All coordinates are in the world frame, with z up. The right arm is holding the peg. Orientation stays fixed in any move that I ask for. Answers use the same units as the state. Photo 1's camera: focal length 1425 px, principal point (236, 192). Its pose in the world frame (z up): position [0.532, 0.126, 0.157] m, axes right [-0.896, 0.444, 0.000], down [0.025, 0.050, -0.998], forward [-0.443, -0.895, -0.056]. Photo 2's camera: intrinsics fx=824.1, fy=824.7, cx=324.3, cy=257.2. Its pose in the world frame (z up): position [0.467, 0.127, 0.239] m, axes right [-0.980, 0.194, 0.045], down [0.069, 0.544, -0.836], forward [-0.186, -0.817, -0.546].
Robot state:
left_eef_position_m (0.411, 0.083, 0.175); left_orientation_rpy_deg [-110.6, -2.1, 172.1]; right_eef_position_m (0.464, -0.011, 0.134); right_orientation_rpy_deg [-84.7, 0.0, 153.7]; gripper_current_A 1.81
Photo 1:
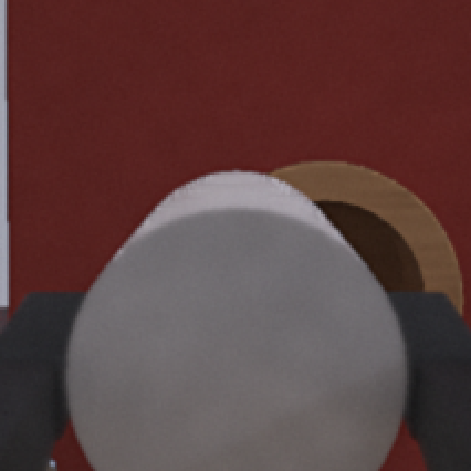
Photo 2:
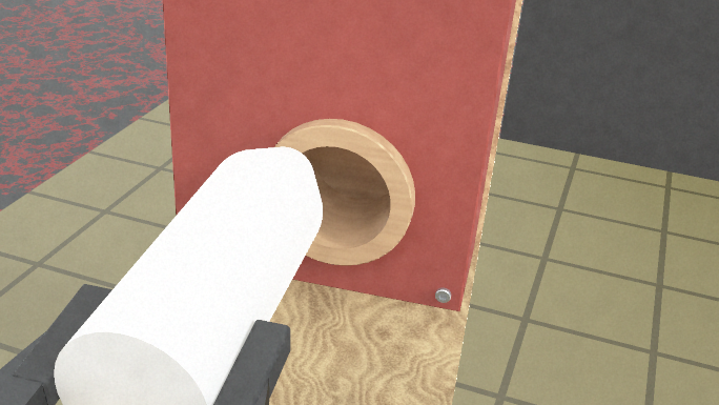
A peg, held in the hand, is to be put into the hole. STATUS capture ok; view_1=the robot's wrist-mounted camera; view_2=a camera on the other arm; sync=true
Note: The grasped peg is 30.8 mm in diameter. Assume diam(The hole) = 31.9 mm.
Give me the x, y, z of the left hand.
(0.411, 0.083, 0.175)

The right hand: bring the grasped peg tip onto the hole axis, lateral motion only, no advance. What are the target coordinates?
(0.452, -0.005, 0.128)

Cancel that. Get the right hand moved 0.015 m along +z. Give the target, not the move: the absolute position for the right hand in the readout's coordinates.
(0.464, -0.011, 0.149)
